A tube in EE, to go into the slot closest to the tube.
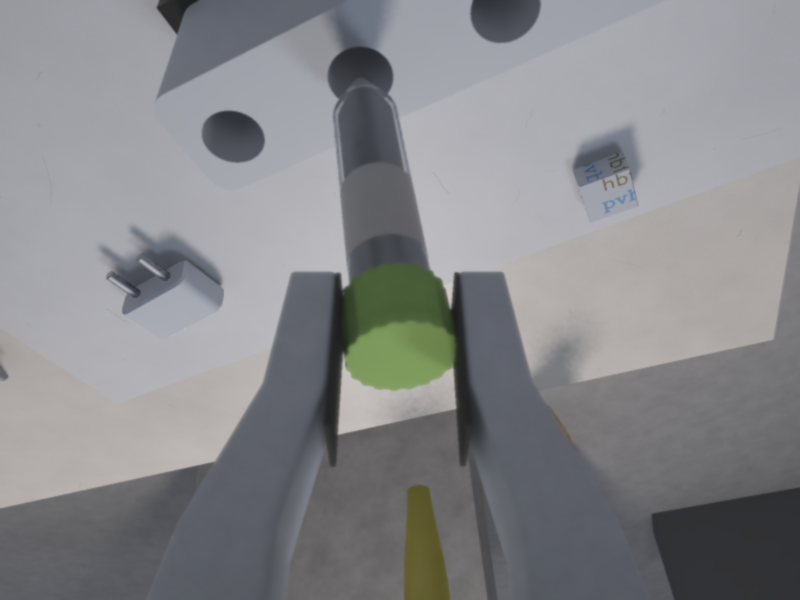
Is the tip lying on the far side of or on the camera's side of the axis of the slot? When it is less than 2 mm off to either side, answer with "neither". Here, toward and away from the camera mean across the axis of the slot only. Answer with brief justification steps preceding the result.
Tip at [360, 84], slot at [360, 77]
Gap along the axis ≈ 1.2 mm
Pushed straight in, it lands at [360, 82]
Its miss has a component of 4.3 px away from the camera
Scale that way ≈ 3.48 px/mm
Offset = 4.3 / 3.48 = 1.2 mm
Answer: neither
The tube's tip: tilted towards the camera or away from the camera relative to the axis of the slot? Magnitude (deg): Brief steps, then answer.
If it were straight, the tube would be seen about 31° from end-on
It's seen about 31° from end-on
Its tail end leans 31 - 31 = 0°
Answer: 0 degrees
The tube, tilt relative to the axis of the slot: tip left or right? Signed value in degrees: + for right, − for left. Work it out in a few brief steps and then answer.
Tip at [360, 84]
50 mm back along its center line: [379, 211]
If it were straight, that would be at [365, 211]
The difference has a component of 14.8 px right
At about 4.74 px/mm, that's 14.8 / 4.74 = 3.1 mm
Its tail end leans asin(3.1 / 50) = 4° that way, so its tip points left
Answer: -4
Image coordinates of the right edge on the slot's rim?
[393, 77]
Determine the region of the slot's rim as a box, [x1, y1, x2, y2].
[327, 46, 393, 106]
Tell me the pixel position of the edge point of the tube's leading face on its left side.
[352, 85]
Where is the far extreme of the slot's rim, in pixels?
[361, 106]
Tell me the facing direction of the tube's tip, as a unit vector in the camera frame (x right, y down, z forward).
[-0.12, -0.75, 0.66]
